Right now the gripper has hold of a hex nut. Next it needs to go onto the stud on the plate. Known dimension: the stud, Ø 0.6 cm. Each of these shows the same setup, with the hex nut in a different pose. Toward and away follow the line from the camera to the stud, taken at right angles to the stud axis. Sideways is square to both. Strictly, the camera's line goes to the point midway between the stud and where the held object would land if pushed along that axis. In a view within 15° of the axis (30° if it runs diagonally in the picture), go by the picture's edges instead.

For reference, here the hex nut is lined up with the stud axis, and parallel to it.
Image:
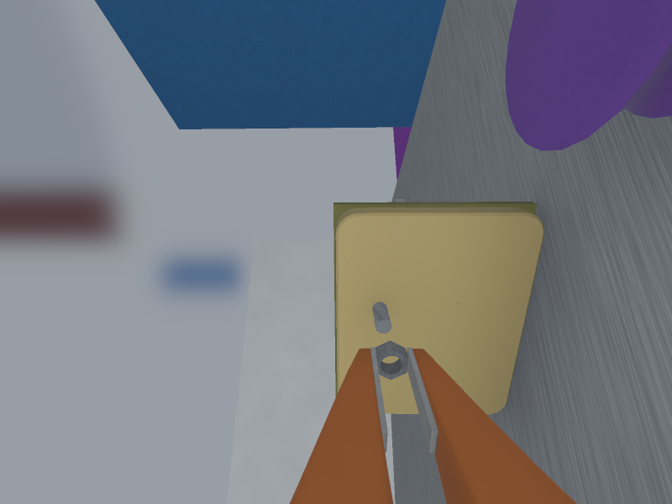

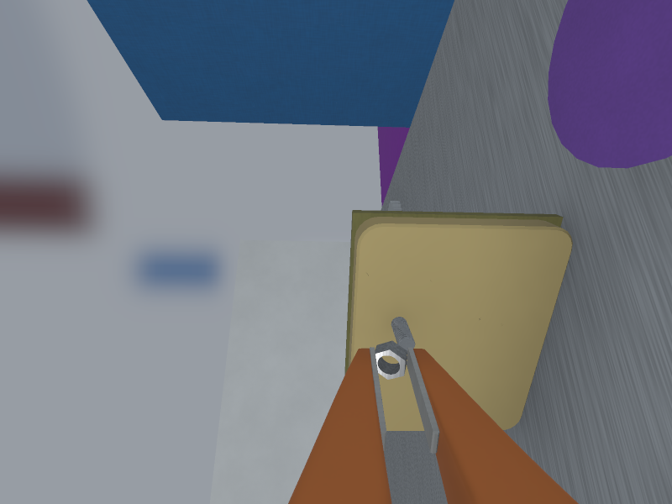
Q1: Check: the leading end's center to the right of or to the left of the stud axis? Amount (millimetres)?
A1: 5.7 mm left
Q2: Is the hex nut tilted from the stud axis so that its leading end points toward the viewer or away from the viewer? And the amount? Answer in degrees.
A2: 7° away

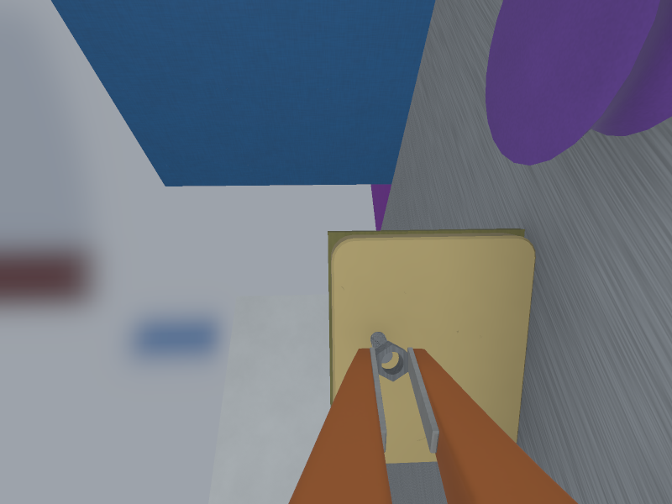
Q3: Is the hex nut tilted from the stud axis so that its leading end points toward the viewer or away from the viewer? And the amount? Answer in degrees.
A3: 9° away

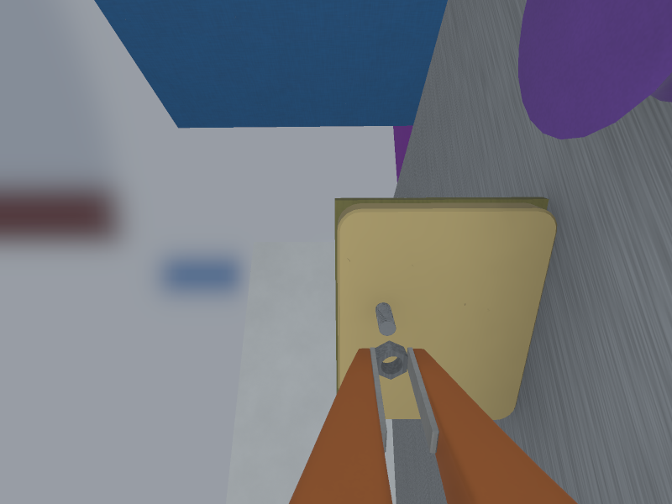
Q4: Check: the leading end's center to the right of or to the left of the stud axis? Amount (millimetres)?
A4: 1.6 mm left
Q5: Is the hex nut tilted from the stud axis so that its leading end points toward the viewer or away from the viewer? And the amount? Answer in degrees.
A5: 3° toward

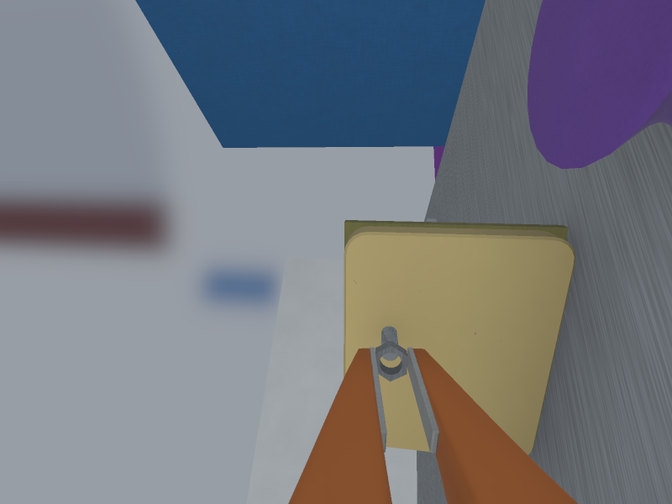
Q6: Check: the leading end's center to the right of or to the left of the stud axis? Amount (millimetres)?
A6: 0.2 mm right
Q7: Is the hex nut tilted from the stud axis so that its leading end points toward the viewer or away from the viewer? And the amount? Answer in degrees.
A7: 13° away

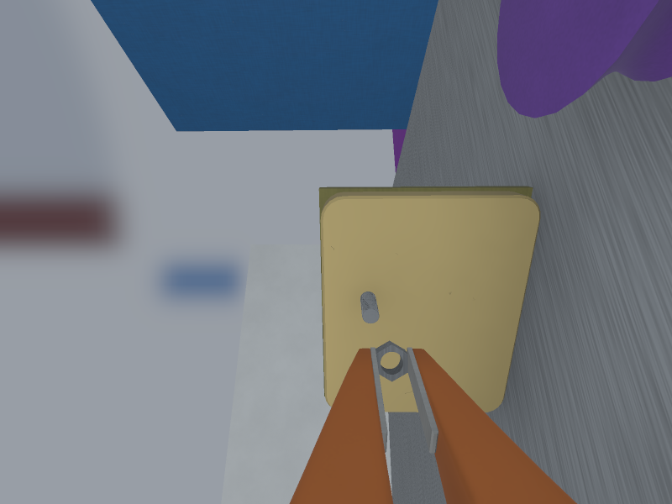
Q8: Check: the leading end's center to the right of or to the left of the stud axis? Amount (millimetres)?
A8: 3.5 mm right
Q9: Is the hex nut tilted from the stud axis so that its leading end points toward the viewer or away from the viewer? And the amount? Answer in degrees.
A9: 20° away

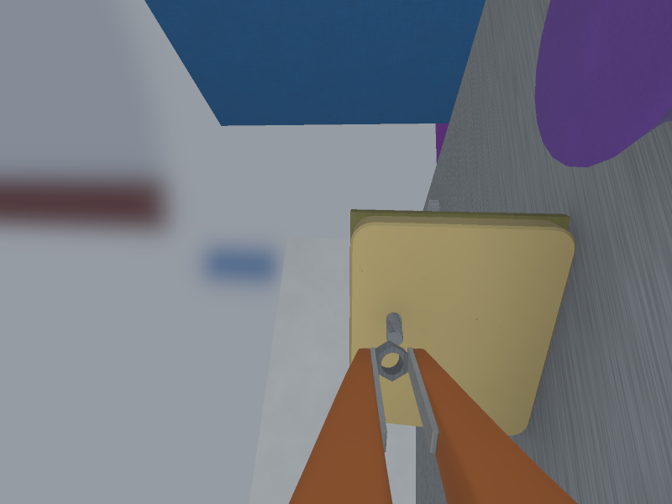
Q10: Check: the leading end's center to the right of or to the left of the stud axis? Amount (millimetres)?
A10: 2.3 mm left
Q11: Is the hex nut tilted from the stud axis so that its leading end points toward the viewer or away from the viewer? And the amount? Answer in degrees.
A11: 16° away

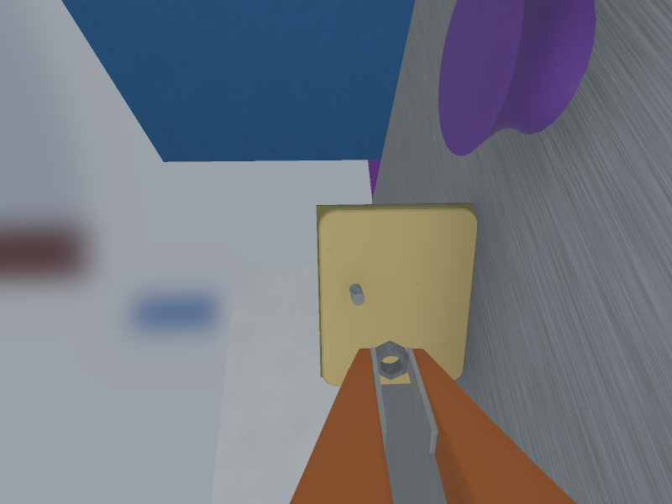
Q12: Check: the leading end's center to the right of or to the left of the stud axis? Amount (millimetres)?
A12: 4.5 mm right
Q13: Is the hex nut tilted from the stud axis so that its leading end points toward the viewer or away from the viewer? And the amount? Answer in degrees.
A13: 4° toward
